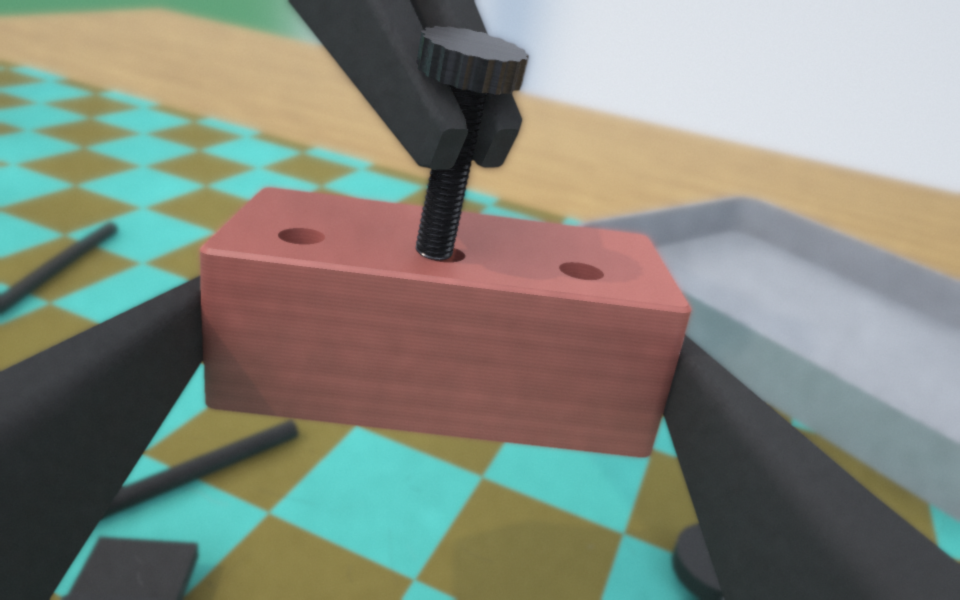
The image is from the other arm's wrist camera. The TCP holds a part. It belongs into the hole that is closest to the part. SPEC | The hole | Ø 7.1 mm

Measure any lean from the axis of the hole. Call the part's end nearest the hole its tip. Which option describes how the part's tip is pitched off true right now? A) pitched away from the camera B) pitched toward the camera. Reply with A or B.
A

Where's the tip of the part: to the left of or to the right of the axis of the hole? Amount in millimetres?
left, 1 mm

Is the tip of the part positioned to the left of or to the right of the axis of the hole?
left

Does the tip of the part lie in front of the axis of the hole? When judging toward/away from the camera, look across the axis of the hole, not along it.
yes

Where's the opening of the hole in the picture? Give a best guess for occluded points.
x=442, y=253

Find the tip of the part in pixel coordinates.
x=433, y=251

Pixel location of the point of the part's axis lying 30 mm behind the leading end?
x=473, y=54

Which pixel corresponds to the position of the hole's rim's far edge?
x=443, y=245

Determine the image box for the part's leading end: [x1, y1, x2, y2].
[415, 241, 452, 261]

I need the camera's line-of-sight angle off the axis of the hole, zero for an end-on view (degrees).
69 deg

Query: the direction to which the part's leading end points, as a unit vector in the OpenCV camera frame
[-0.21, 0.82, 0.53]

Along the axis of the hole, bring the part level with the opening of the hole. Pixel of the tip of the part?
x=433, y=254
